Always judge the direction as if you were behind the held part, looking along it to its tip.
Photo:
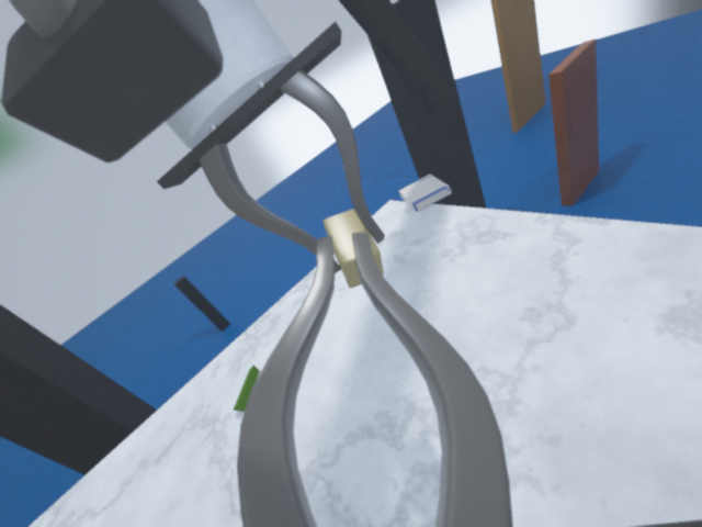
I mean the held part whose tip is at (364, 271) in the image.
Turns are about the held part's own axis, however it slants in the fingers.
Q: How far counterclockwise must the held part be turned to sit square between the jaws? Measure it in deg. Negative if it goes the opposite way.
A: -21
